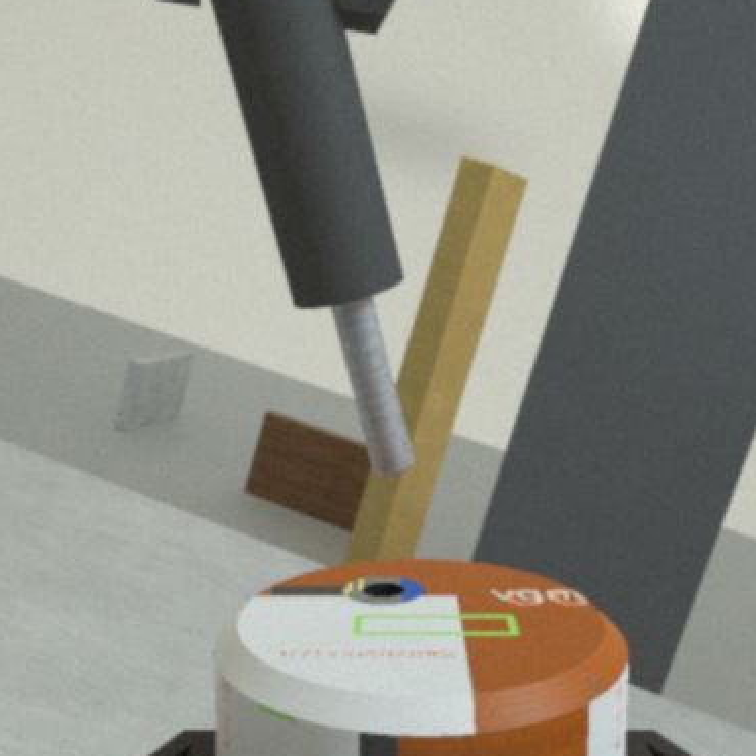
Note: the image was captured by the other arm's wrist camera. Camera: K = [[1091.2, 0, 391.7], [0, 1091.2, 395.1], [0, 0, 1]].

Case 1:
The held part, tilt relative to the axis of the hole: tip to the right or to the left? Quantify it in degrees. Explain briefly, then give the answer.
Tip at [394, 470]
30 mm back along its center line: [315, 159]
If it were straight, that would be at [394, 149]
The difference has a component of 78.2 px to the left
At about 11.2 px/mm, that's 78.2 / 11.2 = 7.0 mm
Its tail end leans asin(7.0 / 30) = 13° that way, so its tip points to the right
Answer: 13° right
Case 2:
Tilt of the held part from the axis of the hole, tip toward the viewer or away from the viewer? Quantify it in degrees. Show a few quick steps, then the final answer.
If it were straight, the held part would be seen about 76° from end-on
It's seen about 69° from end-on
Its tail end leans 76 - 69 = 7° toward the viewer, so its tip points away from the viewer
Answer: 7° away
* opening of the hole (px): [383, 590]
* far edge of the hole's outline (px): [383, 583]
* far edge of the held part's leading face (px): [394, 465]
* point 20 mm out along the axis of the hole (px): [383, 387]
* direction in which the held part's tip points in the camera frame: [0.23, 0.93, 0.29]
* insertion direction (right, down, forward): [0.00, 0.99, 0.17]
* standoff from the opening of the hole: 11.9 mm
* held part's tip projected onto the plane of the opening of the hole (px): [394, 589]
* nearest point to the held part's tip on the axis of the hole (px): [383, 471]
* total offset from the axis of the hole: 1.2 mm
